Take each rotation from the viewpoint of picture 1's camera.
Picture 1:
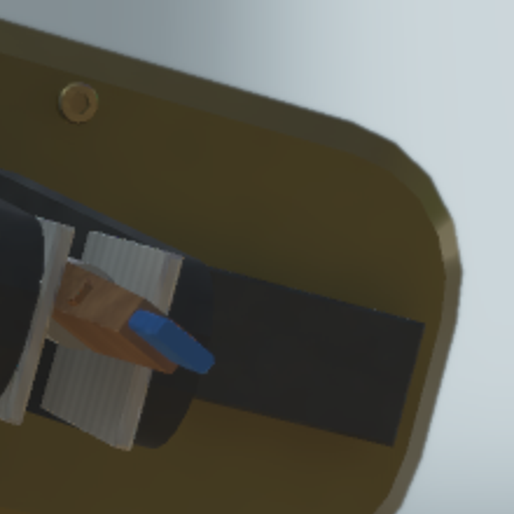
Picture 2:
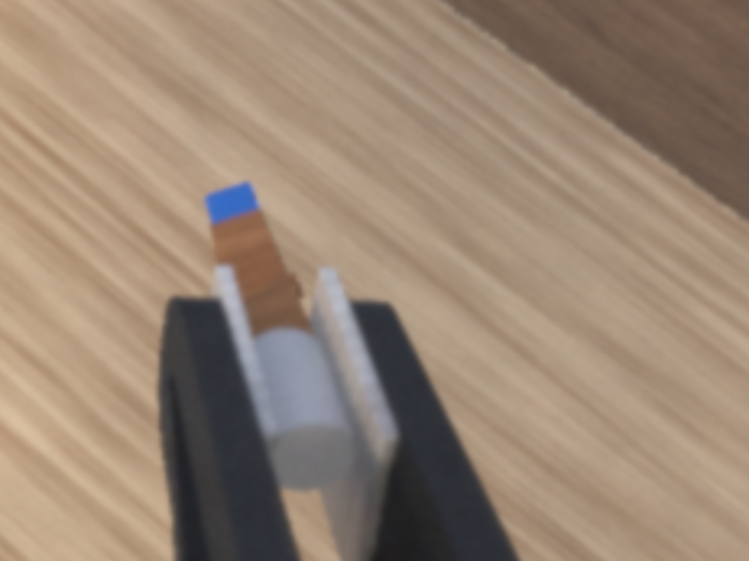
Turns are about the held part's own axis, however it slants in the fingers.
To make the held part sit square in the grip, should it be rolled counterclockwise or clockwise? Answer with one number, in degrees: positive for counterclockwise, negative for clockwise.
24

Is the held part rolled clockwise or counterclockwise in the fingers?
Clockwise
